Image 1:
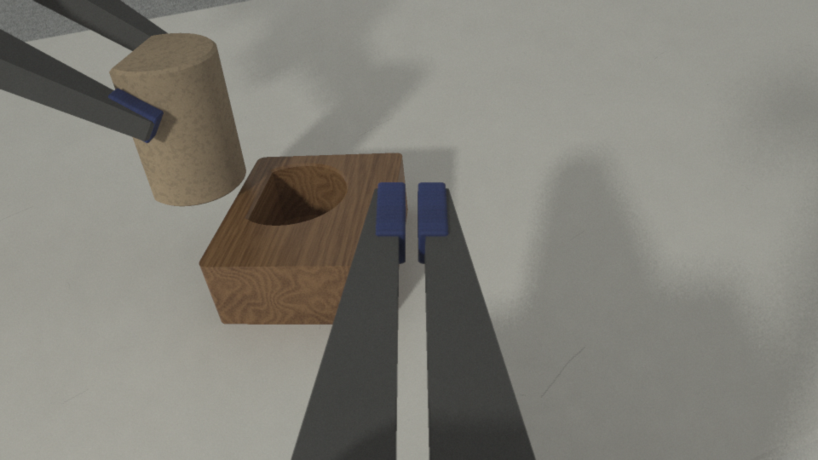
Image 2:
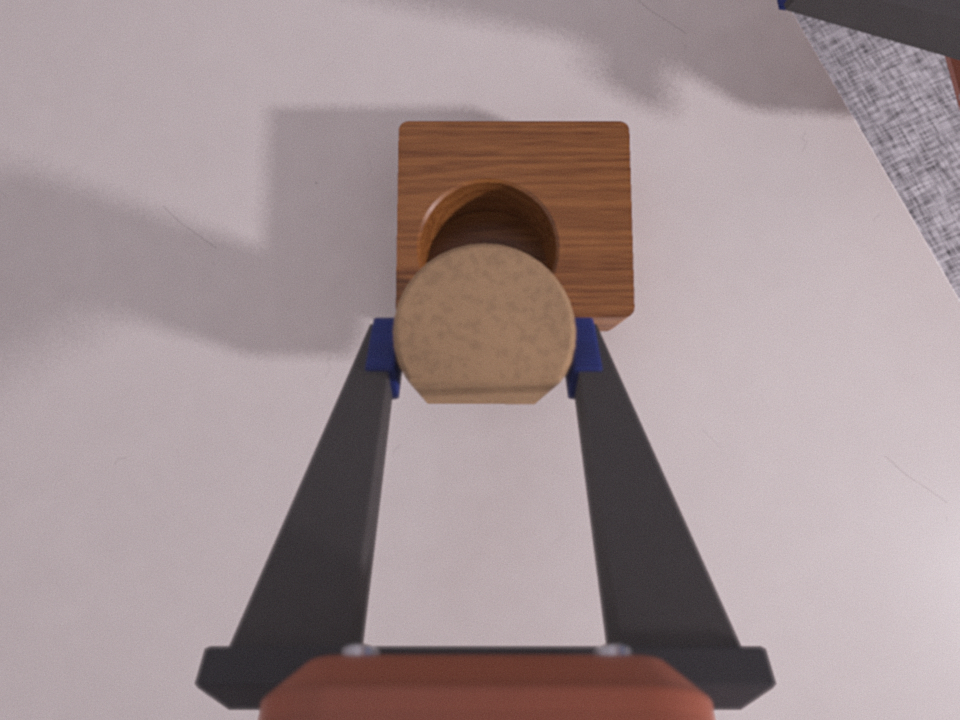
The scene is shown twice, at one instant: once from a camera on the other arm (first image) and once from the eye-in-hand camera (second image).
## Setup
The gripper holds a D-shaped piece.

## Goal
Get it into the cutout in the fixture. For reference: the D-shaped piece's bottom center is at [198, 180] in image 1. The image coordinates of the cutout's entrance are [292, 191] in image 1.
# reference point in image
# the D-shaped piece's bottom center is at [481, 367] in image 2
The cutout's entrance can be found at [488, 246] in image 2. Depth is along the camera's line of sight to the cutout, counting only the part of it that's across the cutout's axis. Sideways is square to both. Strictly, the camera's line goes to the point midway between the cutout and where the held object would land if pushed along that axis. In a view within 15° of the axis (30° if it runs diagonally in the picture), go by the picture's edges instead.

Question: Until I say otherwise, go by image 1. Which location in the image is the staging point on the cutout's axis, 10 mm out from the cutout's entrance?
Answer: [287, 171]

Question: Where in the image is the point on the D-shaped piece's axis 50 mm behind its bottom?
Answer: [165, 69]

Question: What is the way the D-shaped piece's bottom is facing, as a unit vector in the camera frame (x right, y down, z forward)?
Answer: [0.04, 0.80, 0.60]

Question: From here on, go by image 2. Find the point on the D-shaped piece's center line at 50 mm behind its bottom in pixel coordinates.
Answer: [484, 336]

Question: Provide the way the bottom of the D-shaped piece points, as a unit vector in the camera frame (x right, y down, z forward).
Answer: [-0.01, 0.16, 0.99]

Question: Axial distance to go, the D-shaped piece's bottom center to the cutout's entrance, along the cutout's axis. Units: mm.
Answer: 5.5 mm

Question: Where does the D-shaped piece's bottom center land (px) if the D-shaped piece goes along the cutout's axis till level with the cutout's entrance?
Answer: [481, 369]

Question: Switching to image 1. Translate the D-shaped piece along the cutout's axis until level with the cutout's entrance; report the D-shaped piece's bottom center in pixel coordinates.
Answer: [202, 191]

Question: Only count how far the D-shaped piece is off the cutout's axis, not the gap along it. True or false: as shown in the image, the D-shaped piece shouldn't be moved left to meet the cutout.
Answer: True

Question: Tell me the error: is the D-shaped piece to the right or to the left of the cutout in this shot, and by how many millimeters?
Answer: To the left, 36.0 millimeters

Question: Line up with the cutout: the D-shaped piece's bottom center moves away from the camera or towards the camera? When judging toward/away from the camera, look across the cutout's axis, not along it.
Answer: Towards

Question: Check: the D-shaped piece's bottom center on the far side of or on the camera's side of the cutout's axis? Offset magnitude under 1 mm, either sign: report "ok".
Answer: Far side

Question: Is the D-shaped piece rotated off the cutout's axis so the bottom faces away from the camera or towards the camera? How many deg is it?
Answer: Away, 2°

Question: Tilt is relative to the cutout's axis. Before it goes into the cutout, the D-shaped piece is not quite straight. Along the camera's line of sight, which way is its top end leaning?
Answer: Toward the camera

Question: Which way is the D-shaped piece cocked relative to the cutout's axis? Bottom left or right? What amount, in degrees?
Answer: Left, 2°

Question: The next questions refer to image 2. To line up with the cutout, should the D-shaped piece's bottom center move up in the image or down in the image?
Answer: Up

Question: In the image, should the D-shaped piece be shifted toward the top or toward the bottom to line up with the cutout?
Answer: Toward the top
